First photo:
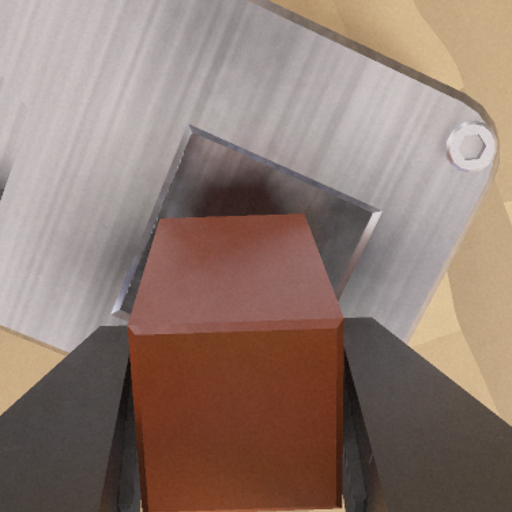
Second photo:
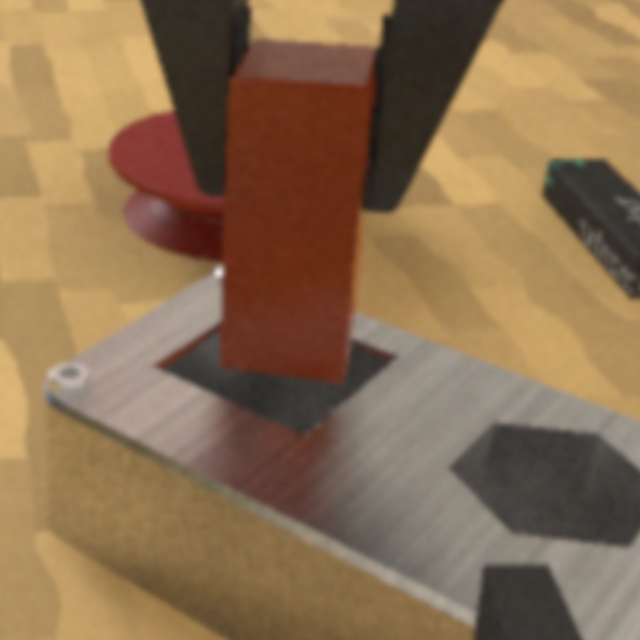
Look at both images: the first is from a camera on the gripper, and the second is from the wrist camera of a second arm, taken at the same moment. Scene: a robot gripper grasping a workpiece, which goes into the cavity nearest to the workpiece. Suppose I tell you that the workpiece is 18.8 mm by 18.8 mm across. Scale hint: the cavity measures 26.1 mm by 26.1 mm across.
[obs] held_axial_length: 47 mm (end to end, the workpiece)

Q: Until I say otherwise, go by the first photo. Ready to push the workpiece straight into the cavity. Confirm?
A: Not yet. Twist the workpiece 25° clockwise, as seen from its back end. Then guide it straight in.
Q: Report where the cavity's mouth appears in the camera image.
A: (243, 263)
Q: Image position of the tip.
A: (234, 284)
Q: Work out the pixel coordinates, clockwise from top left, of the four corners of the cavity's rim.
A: (191, 132), (373, 214), (291, 382), (118, 311)
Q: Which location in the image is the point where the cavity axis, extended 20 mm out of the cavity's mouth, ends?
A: (243, 304)
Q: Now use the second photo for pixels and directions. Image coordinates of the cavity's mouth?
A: (277, 361)
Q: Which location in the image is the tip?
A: (288, 346)
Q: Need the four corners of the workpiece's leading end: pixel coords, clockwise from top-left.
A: (242, 313), (349, 326), (339, 383), (223, 368)
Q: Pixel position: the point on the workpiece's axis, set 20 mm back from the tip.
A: (296, 232)
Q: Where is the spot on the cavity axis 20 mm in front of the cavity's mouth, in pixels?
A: (286, 248)
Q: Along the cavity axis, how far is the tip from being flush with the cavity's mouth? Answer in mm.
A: 1.5 mm
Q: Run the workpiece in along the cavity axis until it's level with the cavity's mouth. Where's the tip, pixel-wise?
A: (287, 354)
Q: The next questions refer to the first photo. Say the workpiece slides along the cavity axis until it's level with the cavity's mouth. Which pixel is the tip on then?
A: (234, 281)
